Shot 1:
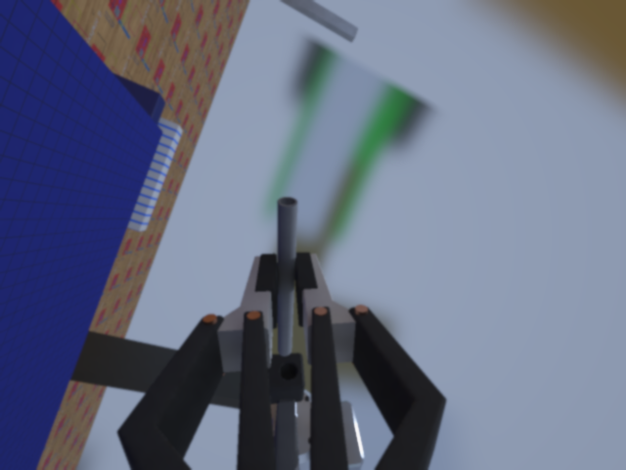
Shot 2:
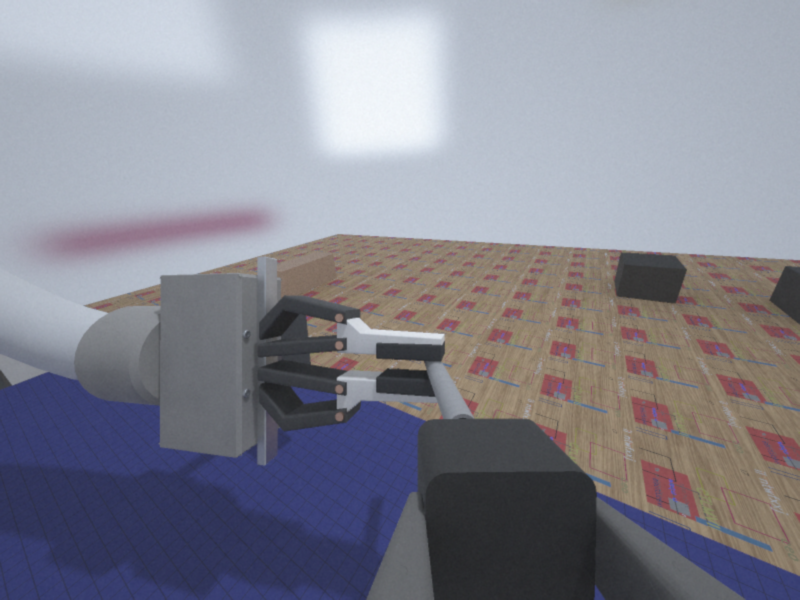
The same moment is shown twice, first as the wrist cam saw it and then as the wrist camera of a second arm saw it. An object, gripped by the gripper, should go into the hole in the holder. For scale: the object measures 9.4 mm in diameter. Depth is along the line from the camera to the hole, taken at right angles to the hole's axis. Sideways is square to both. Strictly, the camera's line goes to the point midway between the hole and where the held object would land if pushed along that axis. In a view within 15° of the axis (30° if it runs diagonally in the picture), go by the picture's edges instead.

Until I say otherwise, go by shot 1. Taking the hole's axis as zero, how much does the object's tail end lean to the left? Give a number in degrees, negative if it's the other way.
0.0
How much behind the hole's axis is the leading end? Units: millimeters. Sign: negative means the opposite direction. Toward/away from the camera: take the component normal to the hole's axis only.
2.6
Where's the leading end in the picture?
(284, 349)
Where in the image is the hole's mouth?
(288, 370)
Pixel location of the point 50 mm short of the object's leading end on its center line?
(285, 299)
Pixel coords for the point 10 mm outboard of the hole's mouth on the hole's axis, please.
(288, 362)
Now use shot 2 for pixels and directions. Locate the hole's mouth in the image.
(472, 463)
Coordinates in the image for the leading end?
(462, 429)
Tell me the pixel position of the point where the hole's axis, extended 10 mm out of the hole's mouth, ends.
(462, 440)
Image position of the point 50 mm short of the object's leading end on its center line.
(439, 377)
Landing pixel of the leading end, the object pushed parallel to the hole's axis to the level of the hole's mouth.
(483, 475)
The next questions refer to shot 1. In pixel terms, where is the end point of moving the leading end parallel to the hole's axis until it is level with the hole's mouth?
(284, 367)
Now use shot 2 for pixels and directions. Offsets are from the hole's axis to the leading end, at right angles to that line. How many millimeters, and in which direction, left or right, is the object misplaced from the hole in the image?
1.4 mm, right
